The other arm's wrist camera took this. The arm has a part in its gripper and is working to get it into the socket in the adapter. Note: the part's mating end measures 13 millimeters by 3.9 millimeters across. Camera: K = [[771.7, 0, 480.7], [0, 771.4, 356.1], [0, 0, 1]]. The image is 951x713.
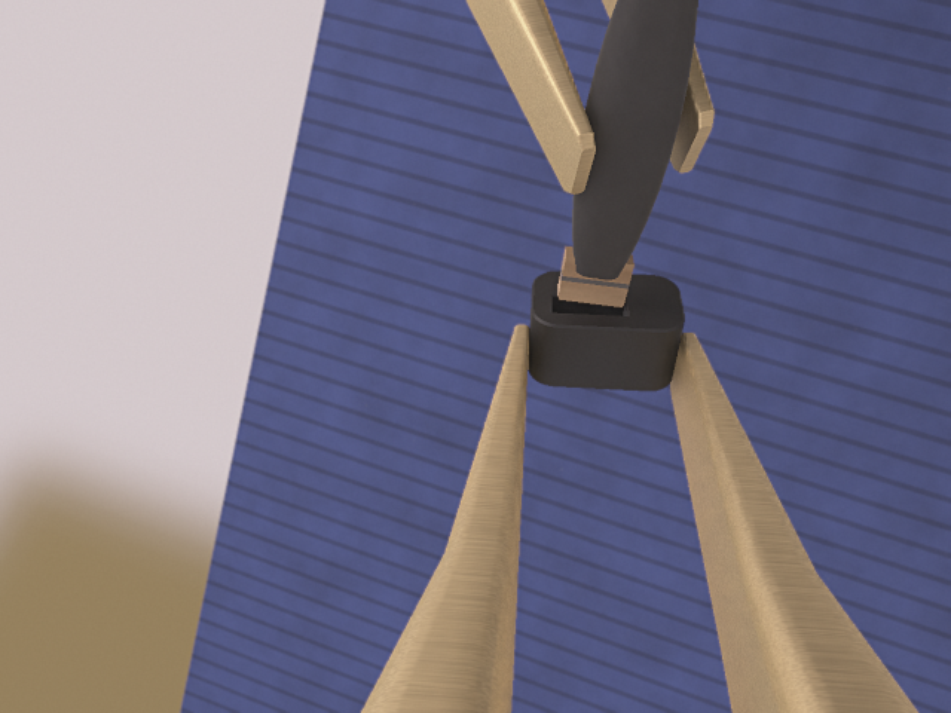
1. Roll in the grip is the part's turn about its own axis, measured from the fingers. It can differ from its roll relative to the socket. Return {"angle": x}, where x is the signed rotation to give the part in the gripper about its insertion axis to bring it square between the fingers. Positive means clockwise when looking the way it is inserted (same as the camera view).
{"angle": -18}

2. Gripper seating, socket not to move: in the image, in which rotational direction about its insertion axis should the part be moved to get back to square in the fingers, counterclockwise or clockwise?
Counterclockwise

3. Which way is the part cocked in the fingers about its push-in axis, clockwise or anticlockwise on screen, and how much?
clockwise, 18°

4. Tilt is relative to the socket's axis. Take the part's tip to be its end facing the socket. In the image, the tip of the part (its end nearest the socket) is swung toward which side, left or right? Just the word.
left

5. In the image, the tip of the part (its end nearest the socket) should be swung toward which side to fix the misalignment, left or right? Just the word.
right

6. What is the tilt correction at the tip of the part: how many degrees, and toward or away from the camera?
4° away from the camera

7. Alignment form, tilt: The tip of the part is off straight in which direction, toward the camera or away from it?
The tip is off straight by 4° toward the camera.

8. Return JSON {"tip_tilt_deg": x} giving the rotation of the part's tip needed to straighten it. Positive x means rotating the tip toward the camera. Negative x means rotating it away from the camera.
{"tip_tilt_deg": -4}
